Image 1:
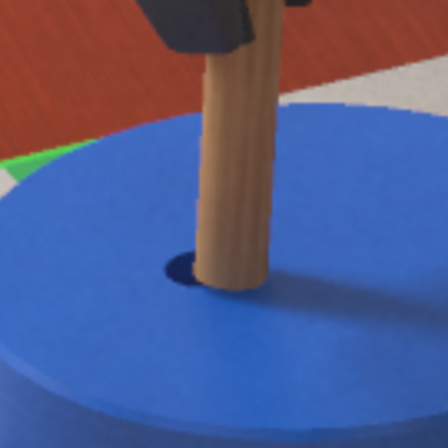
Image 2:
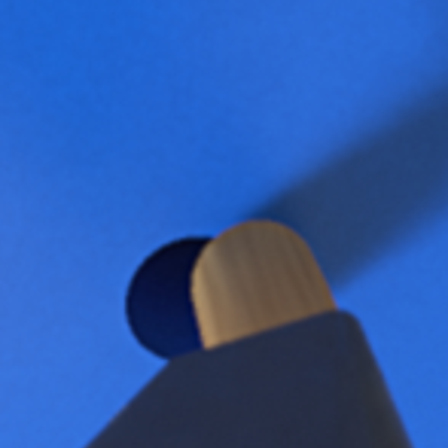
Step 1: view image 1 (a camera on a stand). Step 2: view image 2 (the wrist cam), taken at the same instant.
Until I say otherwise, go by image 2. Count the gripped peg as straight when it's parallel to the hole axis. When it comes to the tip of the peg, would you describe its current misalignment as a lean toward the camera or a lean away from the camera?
Away
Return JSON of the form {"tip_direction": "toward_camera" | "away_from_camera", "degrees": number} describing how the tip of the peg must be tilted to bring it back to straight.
{"tip_direction": "toward_camera", "degrees": 7}
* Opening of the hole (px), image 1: (203, 268)
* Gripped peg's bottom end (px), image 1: (231, 275)
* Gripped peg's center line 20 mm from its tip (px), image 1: (238, 136)
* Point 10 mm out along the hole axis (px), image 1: (201, 203)
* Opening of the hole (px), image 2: (192, 299)
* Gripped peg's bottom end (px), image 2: (255, 283)
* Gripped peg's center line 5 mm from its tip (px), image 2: (264, 307)
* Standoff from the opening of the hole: 0.8 mm
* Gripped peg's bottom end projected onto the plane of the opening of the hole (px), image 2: (253, 278)
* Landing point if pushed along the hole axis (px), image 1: (231, 280)
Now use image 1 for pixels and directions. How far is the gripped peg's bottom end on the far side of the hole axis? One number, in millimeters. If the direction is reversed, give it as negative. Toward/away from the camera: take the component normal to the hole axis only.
-3.4
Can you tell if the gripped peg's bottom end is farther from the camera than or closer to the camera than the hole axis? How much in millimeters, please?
3.4 mm closer
